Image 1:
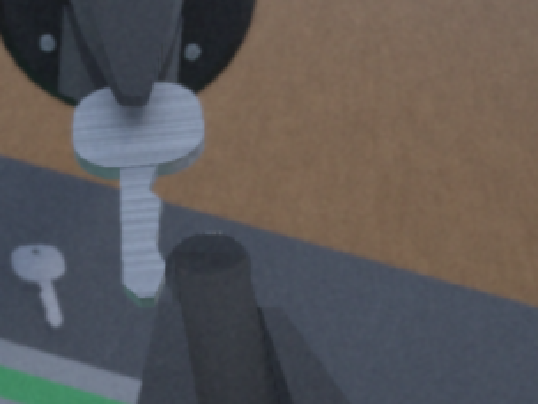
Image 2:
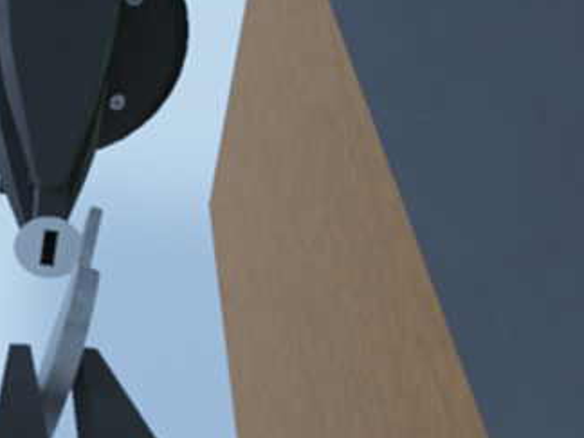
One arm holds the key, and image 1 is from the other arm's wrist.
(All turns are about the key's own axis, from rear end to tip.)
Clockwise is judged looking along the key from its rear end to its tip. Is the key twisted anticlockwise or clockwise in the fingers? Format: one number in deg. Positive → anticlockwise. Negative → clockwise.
-10
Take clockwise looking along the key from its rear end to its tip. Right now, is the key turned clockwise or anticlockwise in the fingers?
Clockwise
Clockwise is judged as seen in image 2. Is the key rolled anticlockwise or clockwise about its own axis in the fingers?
Clockwise
